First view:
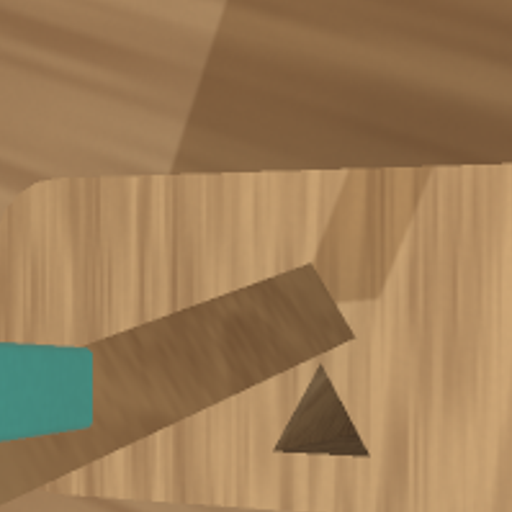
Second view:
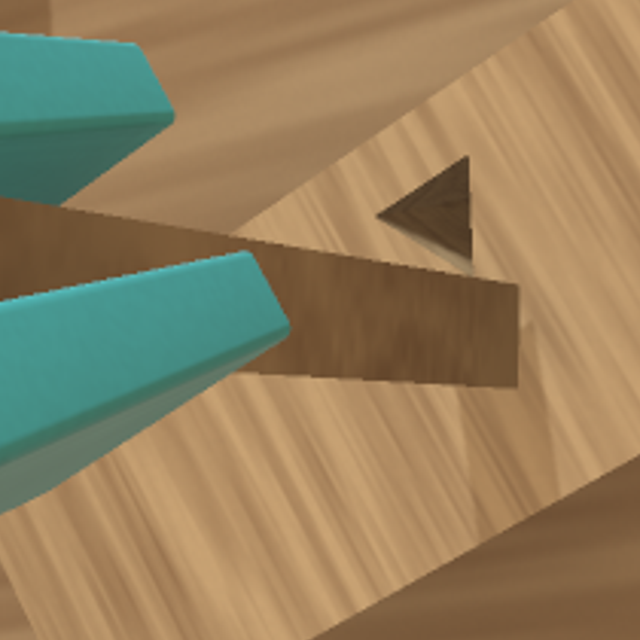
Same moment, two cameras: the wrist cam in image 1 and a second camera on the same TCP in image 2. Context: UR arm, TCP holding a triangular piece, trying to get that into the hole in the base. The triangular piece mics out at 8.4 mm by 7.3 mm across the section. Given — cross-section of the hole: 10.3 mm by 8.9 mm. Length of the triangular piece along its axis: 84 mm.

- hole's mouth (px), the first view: [320, 423]
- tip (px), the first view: [314, 312]
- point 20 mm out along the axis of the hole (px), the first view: [232, 441]
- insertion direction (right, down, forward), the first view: [0.48, 0.00, 0.88]
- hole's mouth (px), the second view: [438, 216]
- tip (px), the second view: [491, 336]
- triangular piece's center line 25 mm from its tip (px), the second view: [347, 319]
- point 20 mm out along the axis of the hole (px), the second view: [331, 237]
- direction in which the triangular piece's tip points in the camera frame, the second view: [0.50, 0.18, 0.85]
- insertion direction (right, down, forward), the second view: [0.47, 0.01, 0.88]
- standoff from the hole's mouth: 2.2 mm
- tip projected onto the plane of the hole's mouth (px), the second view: [501, 332]
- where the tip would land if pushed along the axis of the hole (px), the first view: [323, 311]

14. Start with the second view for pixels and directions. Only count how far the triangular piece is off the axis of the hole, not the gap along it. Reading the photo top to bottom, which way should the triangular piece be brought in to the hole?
Toward the top

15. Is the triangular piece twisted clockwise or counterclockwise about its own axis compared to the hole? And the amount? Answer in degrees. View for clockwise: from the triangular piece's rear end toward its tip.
0°

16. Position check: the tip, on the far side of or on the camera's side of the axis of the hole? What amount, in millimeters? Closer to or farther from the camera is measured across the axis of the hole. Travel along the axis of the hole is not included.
2.7 mm to the camera's side

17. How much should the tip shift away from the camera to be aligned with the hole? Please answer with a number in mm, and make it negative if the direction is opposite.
2.7

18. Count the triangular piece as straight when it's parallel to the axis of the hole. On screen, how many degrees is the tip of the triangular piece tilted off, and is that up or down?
10°, down

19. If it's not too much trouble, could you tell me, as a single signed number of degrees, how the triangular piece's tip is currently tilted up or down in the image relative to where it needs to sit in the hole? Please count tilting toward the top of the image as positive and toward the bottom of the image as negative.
-10°
